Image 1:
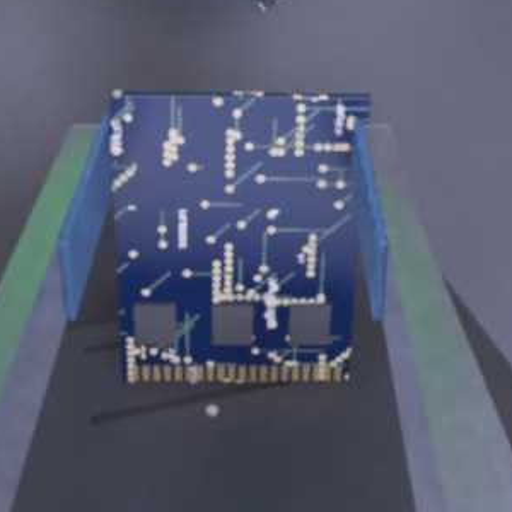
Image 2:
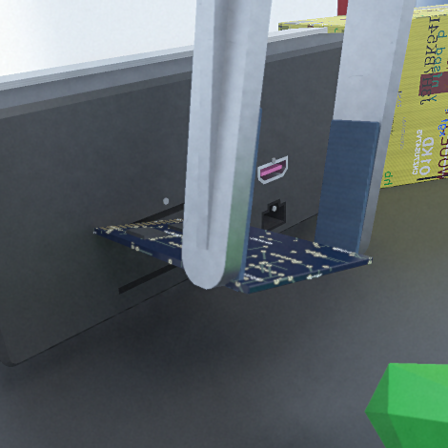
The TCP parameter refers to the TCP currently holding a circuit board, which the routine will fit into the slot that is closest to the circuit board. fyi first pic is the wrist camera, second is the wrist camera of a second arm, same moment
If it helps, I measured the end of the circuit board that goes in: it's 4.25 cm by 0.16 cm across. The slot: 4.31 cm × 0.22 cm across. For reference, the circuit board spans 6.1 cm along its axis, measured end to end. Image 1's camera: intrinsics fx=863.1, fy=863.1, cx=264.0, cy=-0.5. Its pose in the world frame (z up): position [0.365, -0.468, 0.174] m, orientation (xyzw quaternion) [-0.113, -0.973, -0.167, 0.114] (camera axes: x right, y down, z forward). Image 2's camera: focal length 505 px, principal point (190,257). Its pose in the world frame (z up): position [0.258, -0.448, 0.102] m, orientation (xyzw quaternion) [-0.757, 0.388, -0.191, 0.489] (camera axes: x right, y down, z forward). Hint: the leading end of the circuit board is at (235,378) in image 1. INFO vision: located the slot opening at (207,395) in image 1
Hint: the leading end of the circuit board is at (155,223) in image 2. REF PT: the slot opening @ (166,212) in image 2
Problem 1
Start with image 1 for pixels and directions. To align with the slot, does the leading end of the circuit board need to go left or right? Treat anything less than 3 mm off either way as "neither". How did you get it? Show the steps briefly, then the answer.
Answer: Leading end at (235,378), slot at (207,395)
Gap along the axis ≈ 1.4 mm
Pushed straight in, it lands at (235,384)
Its miss has a component of 28.1 px right
Scale that way ≈ 5.32 px/mm
Offset = 28.1 / 5.32 = 5.3 mm
Answer: left
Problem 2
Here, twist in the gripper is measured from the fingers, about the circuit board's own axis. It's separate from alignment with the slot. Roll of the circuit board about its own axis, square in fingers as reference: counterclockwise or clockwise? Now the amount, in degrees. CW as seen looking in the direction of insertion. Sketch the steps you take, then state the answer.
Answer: Across its leading end, its midline runs from (124,378) to (345,378)
Square in the fingers, that would run from (124,376) to (346,381)
So it's rolled about 2° counterclockwise
Answer: counterclockwise, 2°
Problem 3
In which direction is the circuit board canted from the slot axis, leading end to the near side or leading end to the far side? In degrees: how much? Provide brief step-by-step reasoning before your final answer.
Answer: Leading end at (235,378)
50 mm back along its center line: (240,151)
If it were straight, that would be at (228,141)
The difference has a component of 9.7 px to the near side
At about 2.79 px/mm, that's 9.7 / 2.79 = 3.5 mm
Its tail end leans asin(3.5 / 50) = 4° that way, so its leading end points to the far side
Answer: far side, 4°
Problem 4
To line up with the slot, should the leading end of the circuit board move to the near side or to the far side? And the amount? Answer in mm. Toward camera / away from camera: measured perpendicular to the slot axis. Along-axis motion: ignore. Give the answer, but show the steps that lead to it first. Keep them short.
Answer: Image 1: leading end at (235,378), slot at (207,395)
Image 2: leading end at (155,223), slot at (166,212)
Let g be the gap along the axis, d the offset away from image 1's camera, and s the offset to the right in image 1
s ≈ 5.3 mm
In image 1 it looks 2.6 mm out along the axis: 0.74 g + 0.68 d - 0.01 s = 2.6
In image 2 it looks 4.3 mm across the axis (down is positive): 0.92 d + 0.38 s = 4.3
Solving: g = 1.3 mm, d = 2.5 mm
Answer: near side, 2.5 mm
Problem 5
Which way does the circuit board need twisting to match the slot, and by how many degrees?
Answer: Counterclockwise, 13°
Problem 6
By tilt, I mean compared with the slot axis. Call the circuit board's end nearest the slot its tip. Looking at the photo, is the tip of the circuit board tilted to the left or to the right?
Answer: To the left.
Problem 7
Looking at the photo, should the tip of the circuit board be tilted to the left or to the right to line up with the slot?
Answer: To the right.
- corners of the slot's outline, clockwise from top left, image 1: (90,415), (315,369), (319,377), (91,425)
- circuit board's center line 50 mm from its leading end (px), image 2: (280,262)
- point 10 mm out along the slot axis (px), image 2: (187,220)
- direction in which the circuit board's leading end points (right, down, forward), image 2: [-0.63, -0.23, 0.74]
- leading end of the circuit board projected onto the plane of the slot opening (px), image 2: (153,222)
